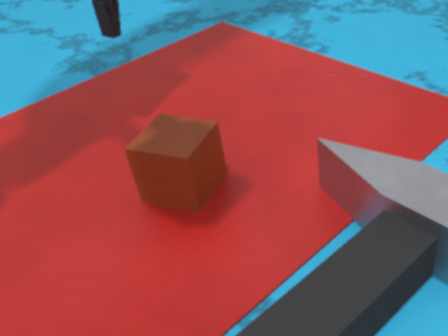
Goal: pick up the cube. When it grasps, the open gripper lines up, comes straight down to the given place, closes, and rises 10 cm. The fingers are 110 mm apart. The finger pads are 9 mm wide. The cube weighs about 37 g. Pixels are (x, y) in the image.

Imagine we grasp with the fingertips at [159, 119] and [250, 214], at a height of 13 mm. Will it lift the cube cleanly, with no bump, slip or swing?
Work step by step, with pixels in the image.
Way in: clear.
The fingers overlap it by 21 mm from their tips.
They meet a corner or a slope.
That's too steep for friction to hold.
Answer: No.
